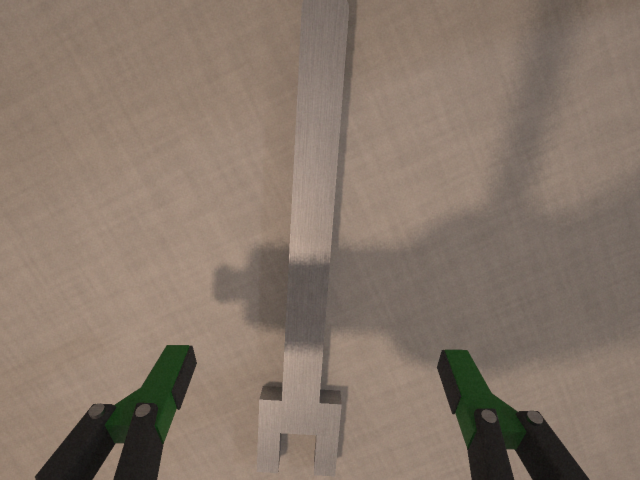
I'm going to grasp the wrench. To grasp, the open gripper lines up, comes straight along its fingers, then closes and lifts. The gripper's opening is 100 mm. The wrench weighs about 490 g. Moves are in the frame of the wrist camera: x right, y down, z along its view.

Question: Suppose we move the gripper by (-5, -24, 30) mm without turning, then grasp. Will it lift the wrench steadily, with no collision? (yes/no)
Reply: yes

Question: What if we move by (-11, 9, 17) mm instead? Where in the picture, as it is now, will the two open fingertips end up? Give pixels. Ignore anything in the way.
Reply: (183, 361) and (402, 365)

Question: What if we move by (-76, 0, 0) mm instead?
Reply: (8, 354) and (252, 358)

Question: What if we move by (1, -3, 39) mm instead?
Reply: (223, 323) and (416, 326)
